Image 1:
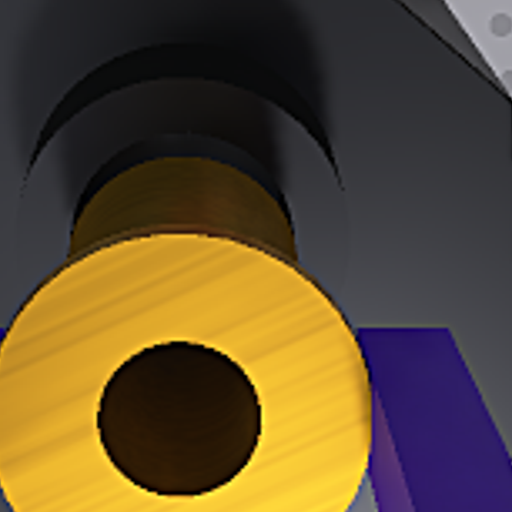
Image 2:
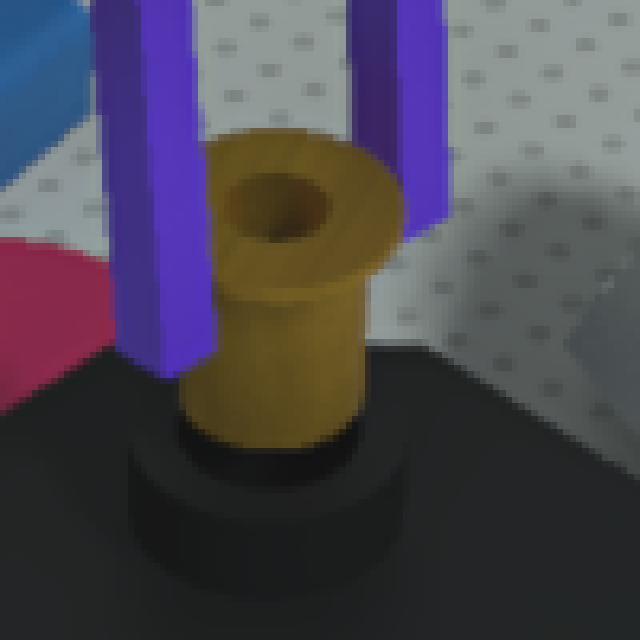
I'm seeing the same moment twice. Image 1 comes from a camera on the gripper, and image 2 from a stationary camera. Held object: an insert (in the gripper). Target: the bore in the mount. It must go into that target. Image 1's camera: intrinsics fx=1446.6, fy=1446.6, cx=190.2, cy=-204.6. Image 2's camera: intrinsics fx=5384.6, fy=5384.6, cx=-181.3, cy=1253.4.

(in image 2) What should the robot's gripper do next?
It's lined up and straight, so guide it straight in.
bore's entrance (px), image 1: [182, 241]
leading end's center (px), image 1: [182, 268]
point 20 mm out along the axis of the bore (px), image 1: [181, 333]
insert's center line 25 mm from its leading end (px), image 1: [180, 400]
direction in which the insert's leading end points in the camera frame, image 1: [0.00, -0.11, 0.99]
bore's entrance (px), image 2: [268, 429]
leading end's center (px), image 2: [270, 388]
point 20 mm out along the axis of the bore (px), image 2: [273, 302]
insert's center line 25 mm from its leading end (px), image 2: [275, 227]
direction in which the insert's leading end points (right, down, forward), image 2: [0.04, 0.65, 0.76]
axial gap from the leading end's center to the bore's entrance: 6.5 mm
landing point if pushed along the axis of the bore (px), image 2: [269, 428]
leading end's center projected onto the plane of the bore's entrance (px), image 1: [183, 241]
